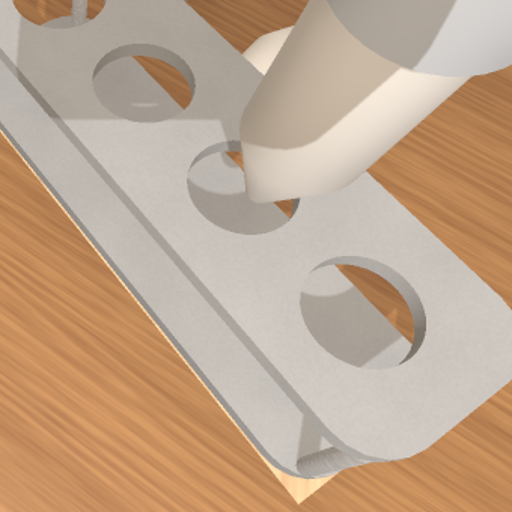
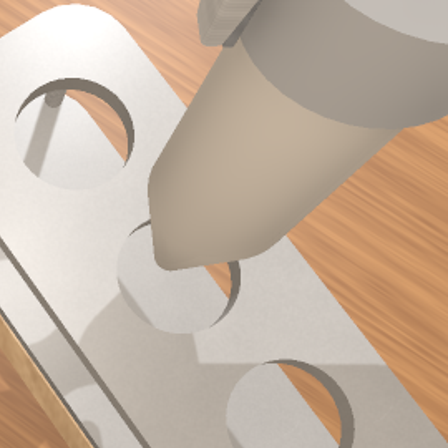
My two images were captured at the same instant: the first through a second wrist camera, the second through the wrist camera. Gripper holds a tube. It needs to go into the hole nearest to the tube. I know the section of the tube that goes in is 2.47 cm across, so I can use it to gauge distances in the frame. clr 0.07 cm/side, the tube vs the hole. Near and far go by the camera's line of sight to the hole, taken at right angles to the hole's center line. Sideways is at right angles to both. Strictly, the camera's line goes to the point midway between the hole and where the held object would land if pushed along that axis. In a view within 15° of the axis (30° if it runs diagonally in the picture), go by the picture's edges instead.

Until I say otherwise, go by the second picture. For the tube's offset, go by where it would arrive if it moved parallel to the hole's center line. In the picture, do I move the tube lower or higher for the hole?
Move it lower in the picture.
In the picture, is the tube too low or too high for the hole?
It's too high in the picture.
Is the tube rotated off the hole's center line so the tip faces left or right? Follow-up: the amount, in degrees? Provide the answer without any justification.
0°
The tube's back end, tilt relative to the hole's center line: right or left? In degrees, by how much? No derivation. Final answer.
0°
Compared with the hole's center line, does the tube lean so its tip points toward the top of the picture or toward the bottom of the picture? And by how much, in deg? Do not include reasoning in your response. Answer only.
7° down
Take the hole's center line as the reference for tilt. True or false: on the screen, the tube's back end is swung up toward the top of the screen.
True
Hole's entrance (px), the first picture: (243, 185)
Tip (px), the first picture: (259, 191)
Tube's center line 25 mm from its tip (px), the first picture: (312, 127)
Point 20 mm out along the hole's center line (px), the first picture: (277, 127)
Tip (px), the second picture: (169, 257)
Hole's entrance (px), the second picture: (178, 273)
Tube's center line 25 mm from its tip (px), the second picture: (227, 186)
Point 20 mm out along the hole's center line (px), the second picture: (226, 234)
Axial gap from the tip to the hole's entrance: 1.9 mm
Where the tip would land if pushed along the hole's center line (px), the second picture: (165, 260)
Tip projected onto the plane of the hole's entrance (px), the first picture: (256, 195)
